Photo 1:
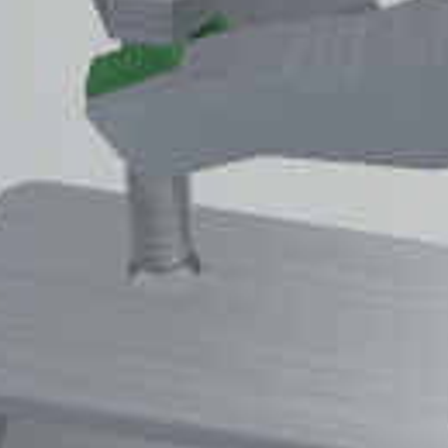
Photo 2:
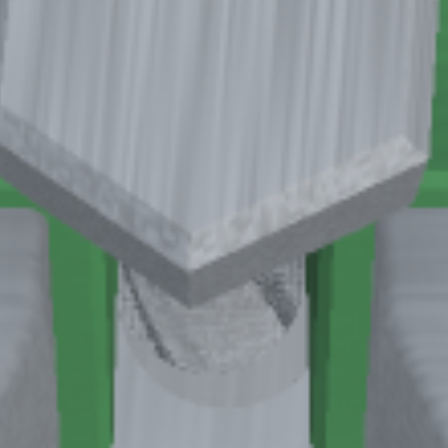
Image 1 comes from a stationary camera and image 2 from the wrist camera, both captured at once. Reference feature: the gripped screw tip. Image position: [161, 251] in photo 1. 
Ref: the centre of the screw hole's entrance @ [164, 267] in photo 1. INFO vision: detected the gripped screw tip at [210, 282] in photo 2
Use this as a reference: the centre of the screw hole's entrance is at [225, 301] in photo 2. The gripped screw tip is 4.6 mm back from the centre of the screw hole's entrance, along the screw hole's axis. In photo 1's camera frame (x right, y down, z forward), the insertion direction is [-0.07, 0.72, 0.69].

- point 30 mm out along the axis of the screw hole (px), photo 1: [160, 135]
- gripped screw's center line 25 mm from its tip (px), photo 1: [157, 140]
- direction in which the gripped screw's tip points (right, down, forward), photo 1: [-0.07, 0.72, 0.69]
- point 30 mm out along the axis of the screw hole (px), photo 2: [228, 204]
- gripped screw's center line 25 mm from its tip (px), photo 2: [210, 198]
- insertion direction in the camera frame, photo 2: [0.00, 0.25, 0.97]
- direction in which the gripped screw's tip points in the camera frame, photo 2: [0.00, 0.25, 0.97]
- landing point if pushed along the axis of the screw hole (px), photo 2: [210, 295]
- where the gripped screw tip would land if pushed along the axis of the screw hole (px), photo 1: [161, 271]

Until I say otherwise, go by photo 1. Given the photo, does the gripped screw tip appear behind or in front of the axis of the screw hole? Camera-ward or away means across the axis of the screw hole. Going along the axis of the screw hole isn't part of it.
in front

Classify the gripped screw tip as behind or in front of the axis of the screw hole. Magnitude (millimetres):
0.8 mm in front

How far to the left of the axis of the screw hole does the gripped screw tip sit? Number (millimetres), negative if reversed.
0.5

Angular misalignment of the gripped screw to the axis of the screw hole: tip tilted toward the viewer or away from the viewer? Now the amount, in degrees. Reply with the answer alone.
0°
